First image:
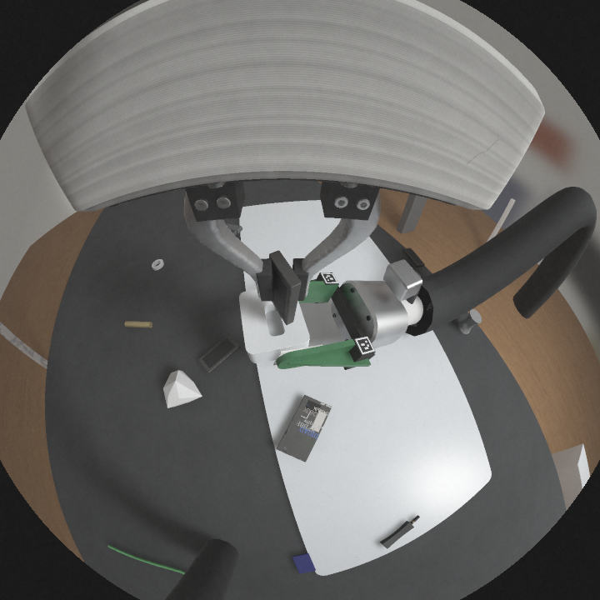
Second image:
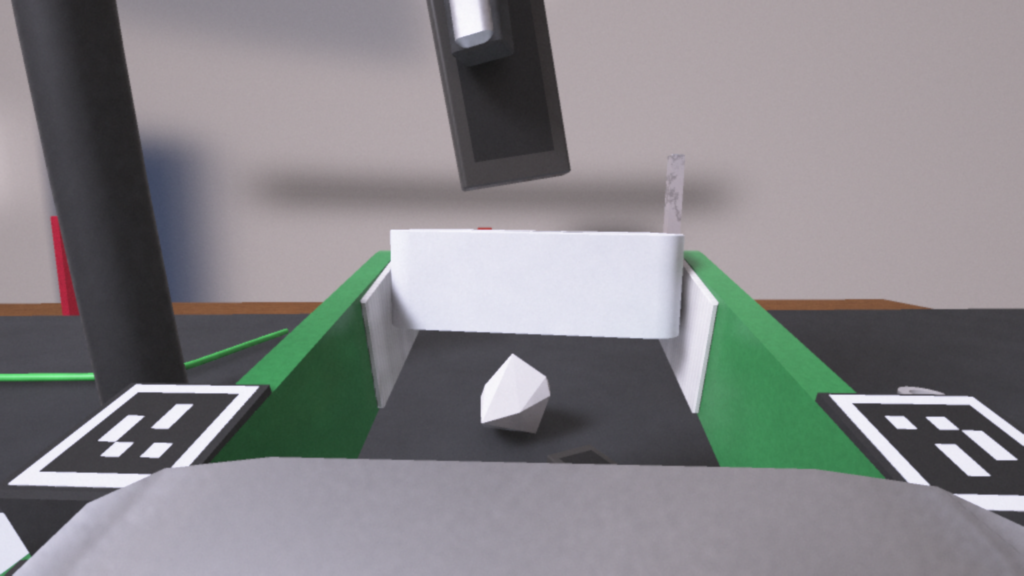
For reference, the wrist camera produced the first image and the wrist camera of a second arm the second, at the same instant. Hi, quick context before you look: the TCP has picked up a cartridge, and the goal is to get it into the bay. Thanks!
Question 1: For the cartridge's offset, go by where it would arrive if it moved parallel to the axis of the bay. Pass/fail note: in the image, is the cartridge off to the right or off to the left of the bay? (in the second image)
Off to the left

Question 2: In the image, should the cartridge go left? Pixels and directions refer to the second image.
No

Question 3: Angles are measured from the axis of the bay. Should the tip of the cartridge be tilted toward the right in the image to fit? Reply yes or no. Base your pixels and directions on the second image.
no

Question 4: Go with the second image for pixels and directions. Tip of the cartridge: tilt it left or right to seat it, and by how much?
Left by 11°

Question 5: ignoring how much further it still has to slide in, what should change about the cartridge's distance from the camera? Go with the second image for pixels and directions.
make it farther
